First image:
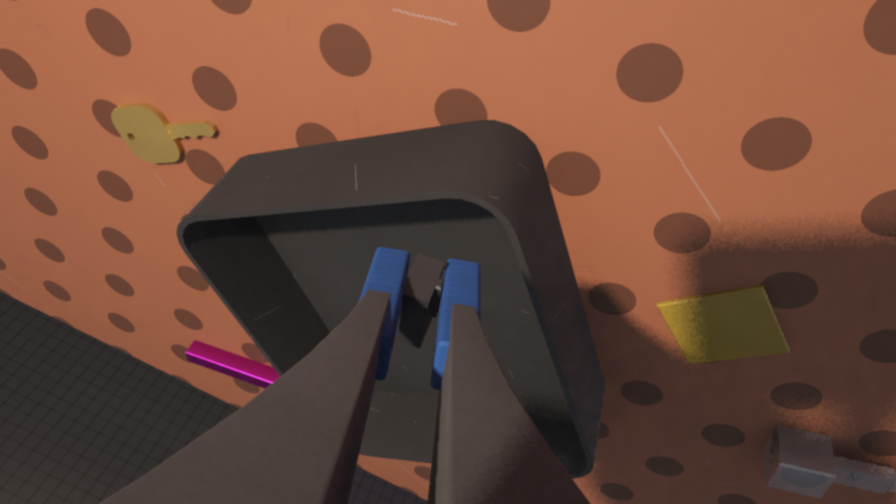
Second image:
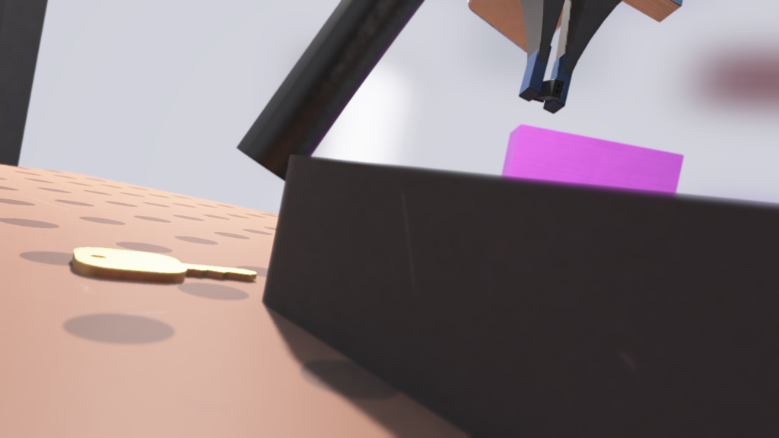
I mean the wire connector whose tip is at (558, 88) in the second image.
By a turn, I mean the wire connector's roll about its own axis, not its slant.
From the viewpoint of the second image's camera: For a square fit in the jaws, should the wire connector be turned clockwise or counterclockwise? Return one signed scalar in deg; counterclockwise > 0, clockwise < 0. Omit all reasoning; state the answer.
-11.7
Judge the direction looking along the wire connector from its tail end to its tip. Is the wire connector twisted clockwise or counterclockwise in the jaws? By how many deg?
11.7 deg clockwise
